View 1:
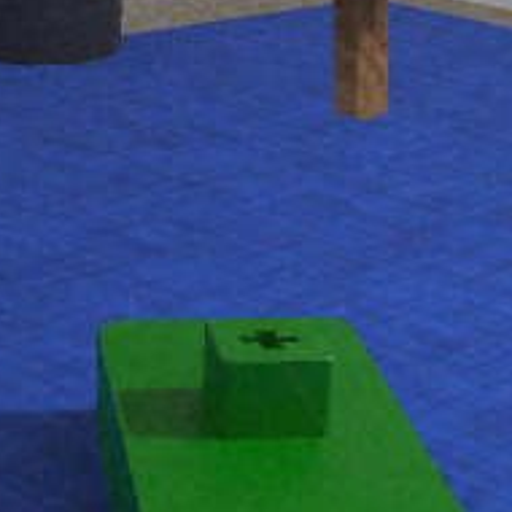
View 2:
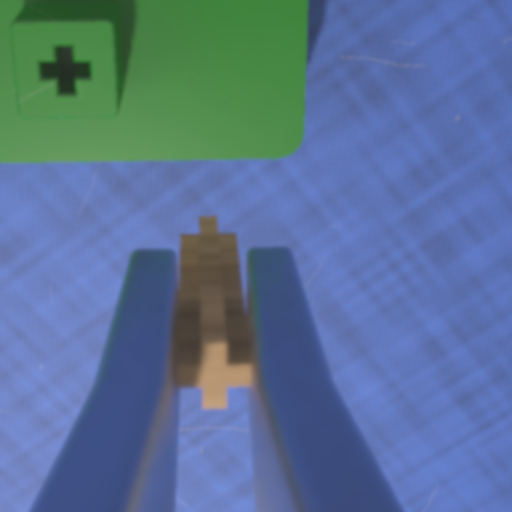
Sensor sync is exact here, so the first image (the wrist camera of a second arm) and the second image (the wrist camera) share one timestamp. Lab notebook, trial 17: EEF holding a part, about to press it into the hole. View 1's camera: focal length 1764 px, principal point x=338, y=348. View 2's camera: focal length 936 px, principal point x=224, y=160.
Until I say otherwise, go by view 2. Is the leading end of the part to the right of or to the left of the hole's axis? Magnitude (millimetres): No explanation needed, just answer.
right, 29.9 mm
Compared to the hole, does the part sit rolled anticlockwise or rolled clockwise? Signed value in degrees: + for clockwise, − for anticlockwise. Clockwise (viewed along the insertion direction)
0.0
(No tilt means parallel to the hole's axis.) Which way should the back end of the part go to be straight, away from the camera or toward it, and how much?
Away from the camera, 3.6 degrees.
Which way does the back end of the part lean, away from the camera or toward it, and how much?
Toward the camera, 3.6 degrees.
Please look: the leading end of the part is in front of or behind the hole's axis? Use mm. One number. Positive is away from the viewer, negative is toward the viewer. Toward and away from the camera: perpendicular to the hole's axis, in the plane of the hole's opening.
13.9
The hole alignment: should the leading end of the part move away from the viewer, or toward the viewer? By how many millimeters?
toward, 13.9 mm
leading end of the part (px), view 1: x=359, y=112
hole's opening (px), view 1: x=268, y=338
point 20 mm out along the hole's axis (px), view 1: x=274, y=225
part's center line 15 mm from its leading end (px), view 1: x=360, y=29
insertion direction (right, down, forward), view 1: [-0.06, 0.93, 0.37]
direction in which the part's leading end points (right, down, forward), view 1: [0.00, 0.93, 0.37]
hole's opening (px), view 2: x=65, y=70
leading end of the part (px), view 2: x=208, y=241
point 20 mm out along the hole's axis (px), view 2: x=49, y=105
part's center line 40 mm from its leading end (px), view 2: x=214, y=373
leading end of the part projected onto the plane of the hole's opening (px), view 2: x=206, y=164
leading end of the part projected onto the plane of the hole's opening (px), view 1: x=348, y=284
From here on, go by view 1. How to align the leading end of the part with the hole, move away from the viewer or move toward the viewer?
toward
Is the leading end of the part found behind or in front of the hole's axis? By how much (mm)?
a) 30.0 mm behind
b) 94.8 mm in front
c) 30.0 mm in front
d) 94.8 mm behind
a
